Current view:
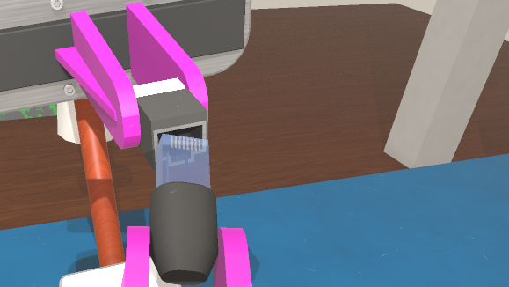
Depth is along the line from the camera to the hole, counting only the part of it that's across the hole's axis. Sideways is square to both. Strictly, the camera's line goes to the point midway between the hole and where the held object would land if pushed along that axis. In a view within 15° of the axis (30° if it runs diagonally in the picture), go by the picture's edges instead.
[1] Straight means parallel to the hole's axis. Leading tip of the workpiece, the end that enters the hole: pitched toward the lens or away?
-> Toward the lens
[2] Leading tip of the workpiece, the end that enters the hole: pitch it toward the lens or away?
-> Away
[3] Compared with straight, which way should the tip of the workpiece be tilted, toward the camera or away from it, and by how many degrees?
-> Away from the camera, 15°
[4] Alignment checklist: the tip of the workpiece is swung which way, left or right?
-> right
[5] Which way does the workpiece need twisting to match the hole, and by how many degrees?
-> Counterclockwise, 12°
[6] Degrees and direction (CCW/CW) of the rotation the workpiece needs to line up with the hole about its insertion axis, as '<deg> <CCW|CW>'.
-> 12 CCW
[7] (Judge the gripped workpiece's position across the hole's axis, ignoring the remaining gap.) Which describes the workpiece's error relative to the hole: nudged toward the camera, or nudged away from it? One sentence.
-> It's nudged toward the camera.
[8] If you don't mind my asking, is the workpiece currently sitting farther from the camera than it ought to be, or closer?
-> closer
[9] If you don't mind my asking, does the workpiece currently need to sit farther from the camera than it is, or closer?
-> farther
